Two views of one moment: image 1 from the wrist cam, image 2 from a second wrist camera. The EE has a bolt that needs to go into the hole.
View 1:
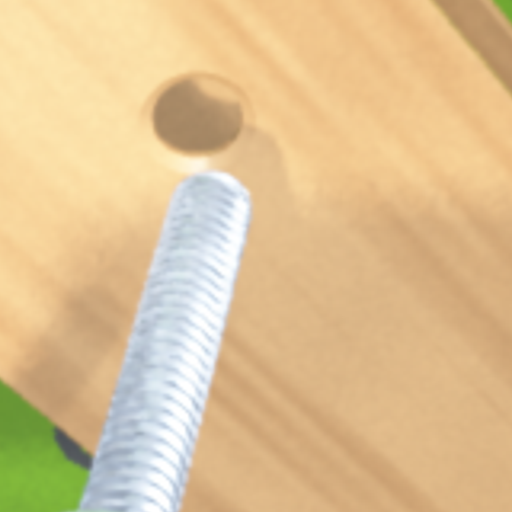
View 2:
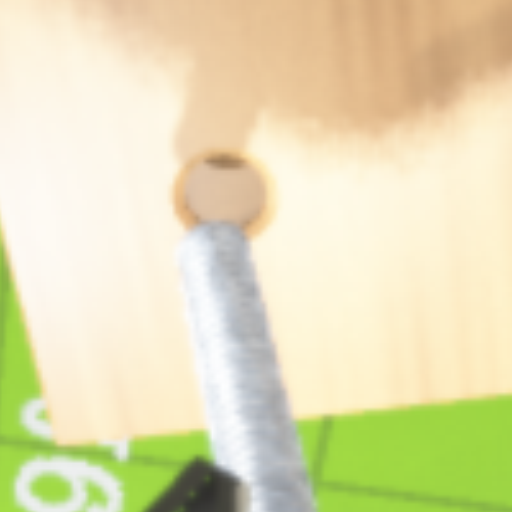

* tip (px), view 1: [212, 203]
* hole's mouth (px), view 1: [197, 124]
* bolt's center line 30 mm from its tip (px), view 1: [137, 478]
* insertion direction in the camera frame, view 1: [0.00, -0.71, 0.70]
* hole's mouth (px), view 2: [225, 197]
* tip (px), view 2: [213, 249]
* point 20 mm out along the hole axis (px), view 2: [221, 318]
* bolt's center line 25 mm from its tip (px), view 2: [257, 452]
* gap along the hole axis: 10.4 mm
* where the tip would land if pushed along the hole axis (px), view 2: [216, 190]
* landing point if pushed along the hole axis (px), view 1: [210, 125]
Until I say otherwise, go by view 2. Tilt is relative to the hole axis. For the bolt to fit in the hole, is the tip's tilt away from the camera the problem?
No
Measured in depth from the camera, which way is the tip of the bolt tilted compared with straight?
Toward the camera
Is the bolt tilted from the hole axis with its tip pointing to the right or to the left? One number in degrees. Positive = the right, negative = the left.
-8
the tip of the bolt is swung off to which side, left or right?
left
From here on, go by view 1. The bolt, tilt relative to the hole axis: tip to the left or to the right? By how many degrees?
right, 10 degrees
